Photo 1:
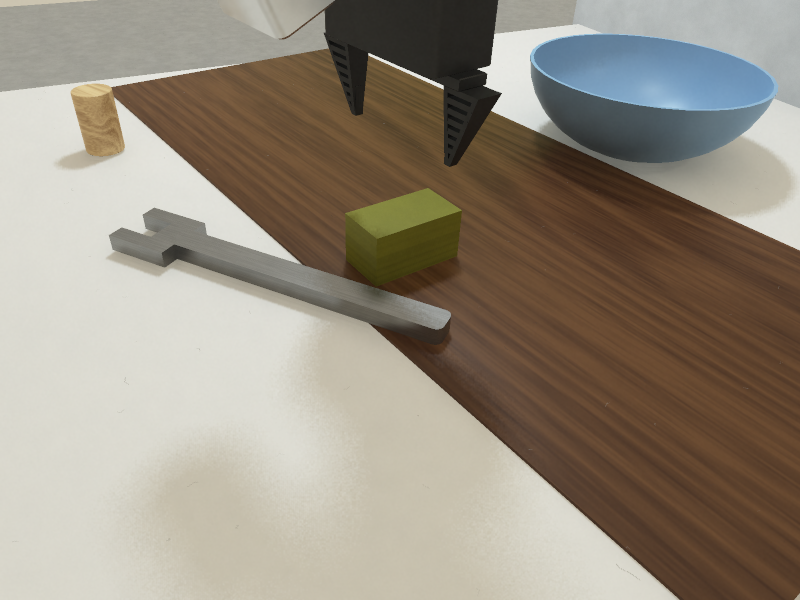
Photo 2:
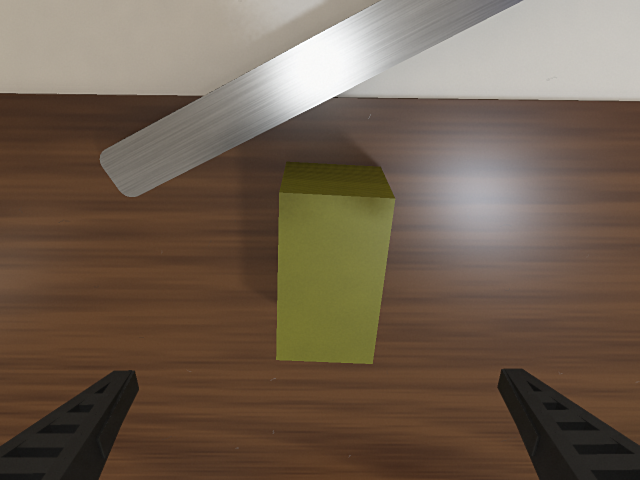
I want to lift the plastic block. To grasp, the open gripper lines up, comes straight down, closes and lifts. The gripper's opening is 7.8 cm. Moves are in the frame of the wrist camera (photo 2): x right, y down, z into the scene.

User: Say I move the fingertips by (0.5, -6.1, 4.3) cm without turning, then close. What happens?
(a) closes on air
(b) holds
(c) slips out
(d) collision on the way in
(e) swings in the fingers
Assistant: a

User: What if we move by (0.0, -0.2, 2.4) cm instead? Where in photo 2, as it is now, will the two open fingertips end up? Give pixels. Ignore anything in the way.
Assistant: (173, 345) and (463, 344)

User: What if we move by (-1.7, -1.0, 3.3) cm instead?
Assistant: (123, 310) and (393, 309)
